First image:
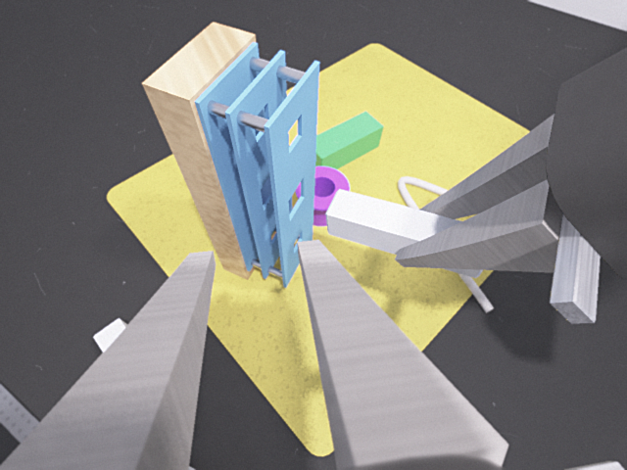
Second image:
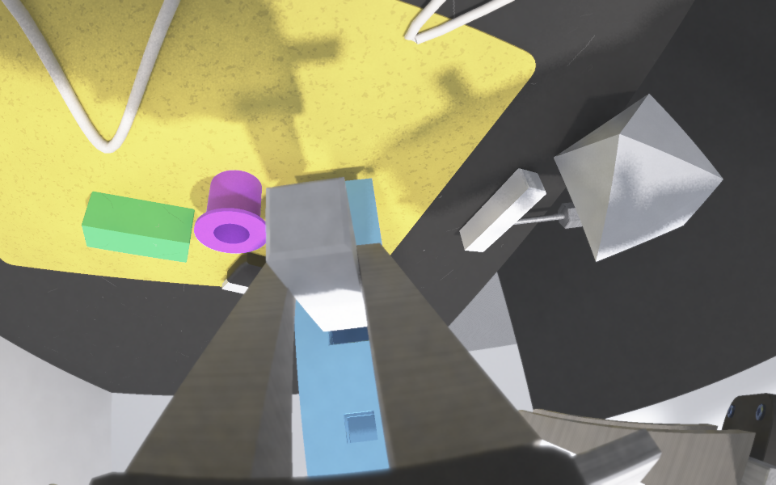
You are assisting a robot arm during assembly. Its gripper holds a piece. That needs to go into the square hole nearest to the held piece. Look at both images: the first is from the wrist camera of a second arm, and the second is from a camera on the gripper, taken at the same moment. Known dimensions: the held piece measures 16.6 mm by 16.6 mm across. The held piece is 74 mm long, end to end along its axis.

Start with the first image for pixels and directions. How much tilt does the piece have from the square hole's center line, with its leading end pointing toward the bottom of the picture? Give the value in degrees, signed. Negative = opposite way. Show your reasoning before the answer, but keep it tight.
Leading end at [331, 211]
30 mm back along its center line: [390, 227]
If it were straight, that would be at [388, 233]
The difference has a component of 5.8 px toward the top of the picture
At about 2.07 px/mm, that's 5.8 / 2.07 = 2.8 mm
Its tail end leans asin(2.8 / 30) = 5° that way, so its leading end points toward the bottom of the picture
Answer: +5
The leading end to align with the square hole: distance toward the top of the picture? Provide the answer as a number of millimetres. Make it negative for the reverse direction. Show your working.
Leading end at [331, 211], square hole at [297, 198]
Gap along the axis ≈ 19.6 mm
Pushed straight in, it lands at [297, 198]
Its miss has a component of 0.7 px toward the top of the picture
Scale that way ≈ 1.95 px/mm
Offset = 0.7 / 1.95 = 0.4 mm
Answer: -0.4
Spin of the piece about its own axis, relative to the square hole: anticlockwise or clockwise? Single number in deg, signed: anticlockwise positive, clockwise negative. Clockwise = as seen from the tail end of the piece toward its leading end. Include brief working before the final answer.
Across its leading end, its midline runs from [326, 222] to [337, 201]
Matched to the square hole, that would run from [326, 222] to [337, 201]
So it's rolled about 0°
Answer: 0
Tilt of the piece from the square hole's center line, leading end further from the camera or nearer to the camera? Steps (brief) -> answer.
If it were straight, the piece would be seen about 80° from end-on
It's seen about 75° from end-on
Its tail end leans 80 - 75 = 5° nearer to the camera, so its leading end points further from the camera
Answer: Further
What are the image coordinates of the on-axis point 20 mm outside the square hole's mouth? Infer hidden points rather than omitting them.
[332, 212]
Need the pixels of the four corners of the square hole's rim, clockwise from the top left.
[304, 176], [304, 197], [290, 220], [289, 200]
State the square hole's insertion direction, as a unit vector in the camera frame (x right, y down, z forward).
[-0.91, -0.37, 0.19]
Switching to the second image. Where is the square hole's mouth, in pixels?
[347, 322]
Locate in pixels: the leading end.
[344, 307]
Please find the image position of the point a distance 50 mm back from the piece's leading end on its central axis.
[323, 259]
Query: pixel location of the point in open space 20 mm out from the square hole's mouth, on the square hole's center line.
[343, 305]
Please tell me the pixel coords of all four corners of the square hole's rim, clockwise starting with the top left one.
[326, 306], [365, 301], [370, 339], [329, 344]
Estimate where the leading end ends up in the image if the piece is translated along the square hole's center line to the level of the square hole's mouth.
[348, 324]
